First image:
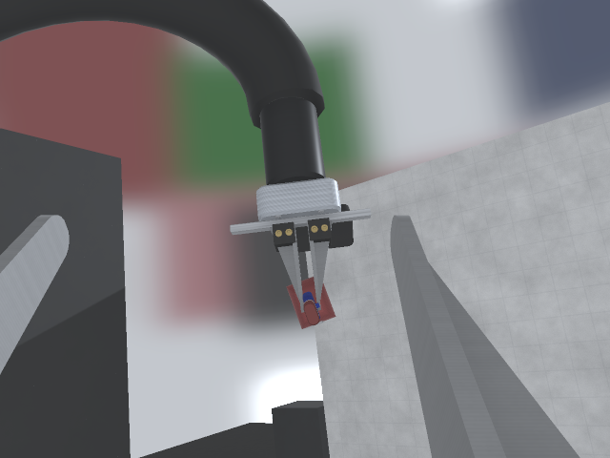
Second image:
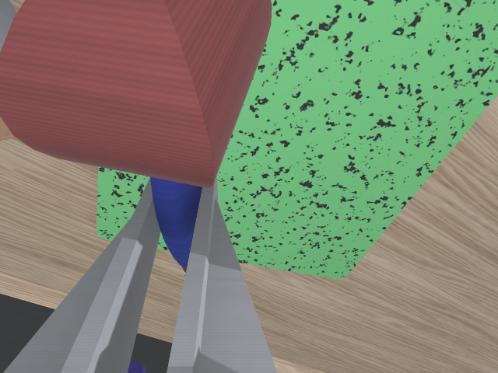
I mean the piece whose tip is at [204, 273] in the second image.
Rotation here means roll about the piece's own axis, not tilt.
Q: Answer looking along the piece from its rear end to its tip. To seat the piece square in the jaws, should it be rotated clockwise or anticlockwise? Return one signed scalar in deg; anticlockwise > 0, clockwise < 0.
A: 14
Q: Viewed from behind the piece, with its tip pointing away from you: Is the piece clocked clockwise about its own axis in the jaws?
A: Yes
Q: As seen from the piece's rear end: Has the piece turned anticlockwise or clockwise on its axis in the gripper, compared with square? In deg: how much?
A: Clockwise, 14°
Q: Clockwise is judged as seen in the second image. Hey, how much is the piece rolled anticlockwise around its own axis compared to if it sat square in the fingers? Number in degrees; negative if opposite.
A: -14
